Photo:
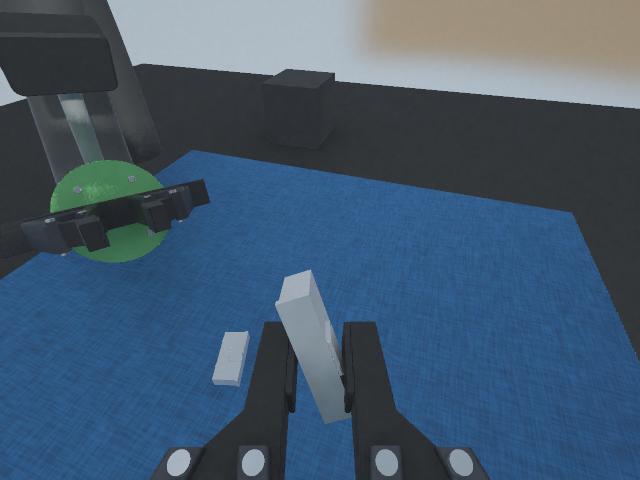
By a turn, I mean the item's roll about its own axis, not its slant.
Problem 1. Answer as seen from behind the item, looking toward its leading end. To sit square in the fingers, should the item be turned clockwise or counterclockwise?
clockwise
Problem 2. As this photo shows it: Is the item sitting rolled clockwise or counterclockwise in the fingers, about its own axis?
counterclockwise
